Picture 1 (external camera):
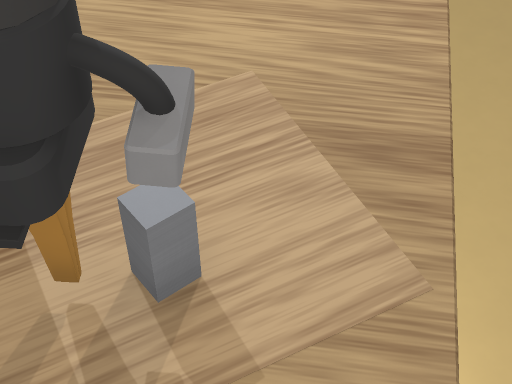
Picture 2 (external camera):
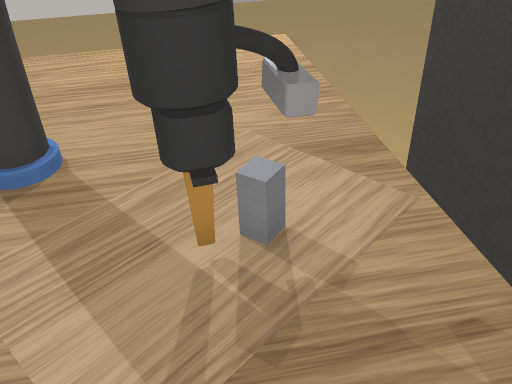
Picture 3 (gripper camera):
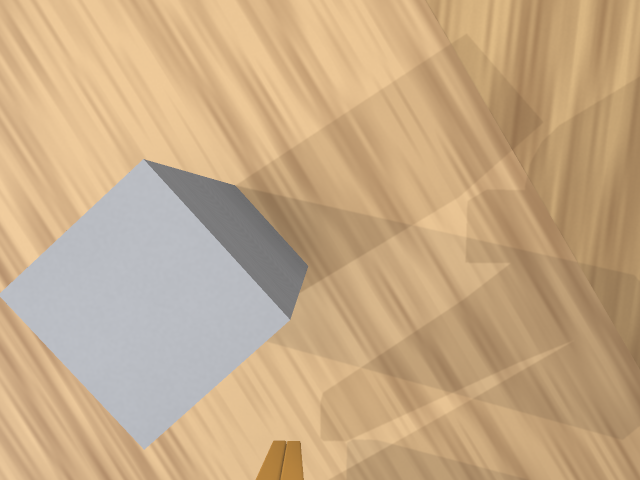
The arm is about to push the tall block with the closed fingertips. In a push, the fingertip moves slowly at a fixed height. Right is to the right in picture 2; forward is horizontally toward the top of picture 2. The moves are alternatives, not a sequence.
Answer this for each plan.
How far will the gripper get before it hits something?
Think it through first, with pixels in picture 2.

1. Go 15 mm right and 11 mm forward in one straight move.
Path of the gripper's tip: [206, 242] to [224, 233]
Height above the table: 13 mm to 13 mm
Nothing is in the way.
Answer: All the way

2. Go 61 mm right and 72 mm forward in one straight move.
Path of the gripper's tip: [206, 242] to [274, 192]
Height above the table: 13 mm to 13 mm
After 30 mm, a finger hits the tall block at [236, 164].
Answer: About 30 mm

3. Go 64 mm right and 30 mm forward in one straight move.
Path of the gripper's tip: [206, 242] to [279, 219]
Height above the table: 13 mm to 13 mm
After 27 mm, a finger hits the tall block at [239, 173].
Answer: About 27 mm

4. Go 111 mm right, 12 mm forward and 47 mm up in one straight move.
Path of the gripper's tip: [206, 242] to [338, 184]
Height above the table: 13 mm to 60 mm
After 43 mm, a finger hits the tall block at [258, 179].
Answer: About 43 mm
